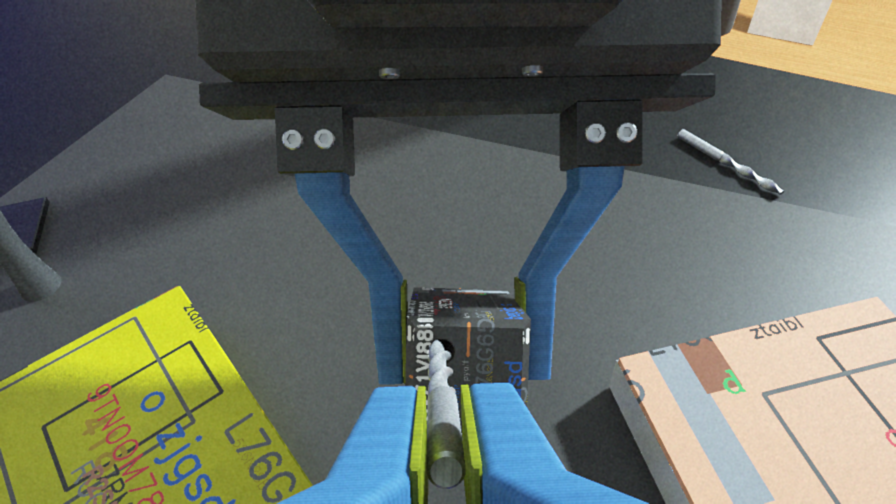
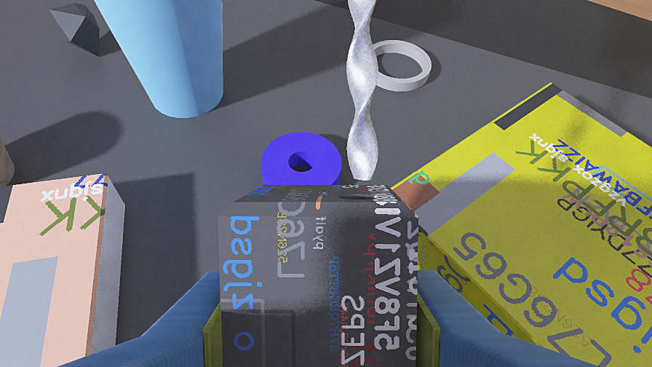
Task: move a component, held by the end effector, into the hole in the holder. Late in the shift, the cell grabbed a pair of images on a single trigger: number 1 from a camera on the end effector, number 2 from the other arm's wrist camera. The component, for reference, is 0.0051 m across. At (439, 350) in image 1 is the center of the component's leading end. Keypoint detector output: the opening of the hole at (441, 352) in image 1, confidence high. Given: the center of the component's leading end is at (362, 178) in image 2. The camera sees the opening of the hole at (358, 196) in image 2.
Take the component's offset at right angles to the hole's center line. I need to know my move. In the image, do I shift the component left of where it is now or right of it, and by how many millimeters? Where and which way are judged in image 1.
Right of it, 1 mm
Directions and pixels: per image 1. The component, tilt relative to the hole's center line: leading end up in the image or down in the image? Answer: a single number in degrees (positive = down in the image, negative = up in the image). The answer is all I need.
0
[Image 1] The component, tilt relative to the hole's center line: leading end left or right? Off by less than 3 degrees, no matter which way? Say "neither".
neither
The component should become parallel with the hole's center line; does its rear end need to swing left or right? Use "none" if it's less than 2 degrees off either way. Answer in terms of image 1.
none
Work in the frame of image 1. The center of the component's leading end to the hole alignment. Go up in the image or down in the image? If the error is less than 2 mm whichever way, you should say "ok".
ok
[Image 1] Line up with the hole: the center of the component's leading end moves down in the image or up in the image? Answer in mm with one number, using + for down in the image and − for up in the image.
1
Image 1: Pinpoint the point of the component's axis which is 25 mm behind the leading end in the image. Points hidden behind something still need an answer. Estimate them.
(441, 382)
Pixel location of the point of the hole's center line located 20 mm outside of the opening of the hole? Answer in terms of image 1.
(443, 376)
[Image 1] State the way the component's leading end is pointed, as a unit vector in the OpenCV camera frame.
[-0.03, -0.08, 1.00]
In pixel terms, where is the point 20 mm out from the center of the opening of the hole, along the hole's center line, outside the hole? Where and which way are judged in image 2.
(358, 75)
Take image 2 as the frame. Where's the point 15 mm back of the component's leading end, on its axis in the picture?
(362, 86)
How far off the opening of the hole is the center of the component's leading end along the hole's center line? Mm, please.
3 mm
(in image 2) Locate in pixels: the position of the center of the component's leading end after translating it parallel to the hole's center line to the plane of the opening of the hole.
(362, 197)
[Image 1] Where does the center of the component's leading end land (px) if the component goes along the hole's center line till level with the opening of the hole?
(439, 347)
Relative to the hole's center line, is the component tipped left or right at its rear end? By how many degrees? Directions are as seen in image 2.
0 degrees
